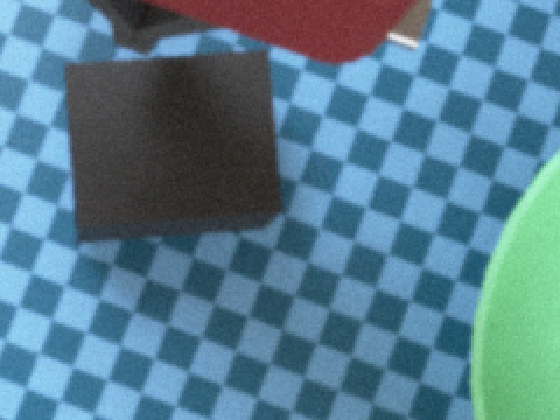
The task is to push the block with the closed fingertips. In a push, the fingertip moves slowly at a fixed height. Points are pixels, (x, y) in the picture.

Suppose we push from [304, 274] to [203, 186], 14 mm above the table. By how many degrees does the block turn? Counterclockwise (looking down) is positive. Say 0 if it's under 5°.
9
